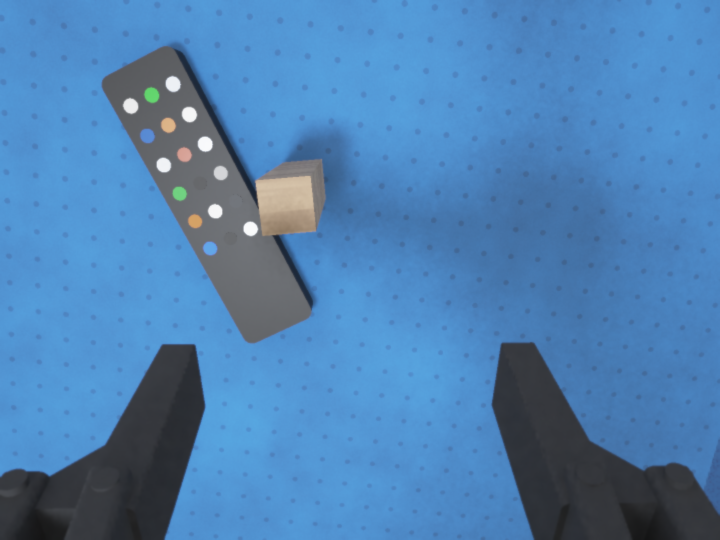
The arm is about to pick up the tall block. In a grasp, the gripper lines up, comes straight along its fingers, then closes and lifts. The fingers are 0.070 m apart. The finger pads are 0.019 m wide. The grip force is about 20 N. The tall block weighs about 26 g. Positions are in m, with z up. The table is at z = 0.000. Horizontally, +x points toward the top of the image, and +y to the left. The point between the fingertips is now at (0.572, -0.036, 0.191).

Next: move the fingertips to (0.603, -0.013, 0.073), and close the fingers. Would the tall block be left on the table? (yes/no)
no

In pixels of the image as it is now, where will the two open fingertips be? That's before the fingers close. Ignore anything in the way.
(211, 189) and (378, 189)

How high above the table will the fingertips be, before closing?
0.073 m

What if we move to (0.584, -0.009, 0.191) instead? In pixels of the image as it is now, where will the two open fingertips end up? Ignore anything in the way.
(80, 329) and (383, 328)

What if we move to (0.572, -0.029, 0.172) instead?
(194, 345) and (454, 344)
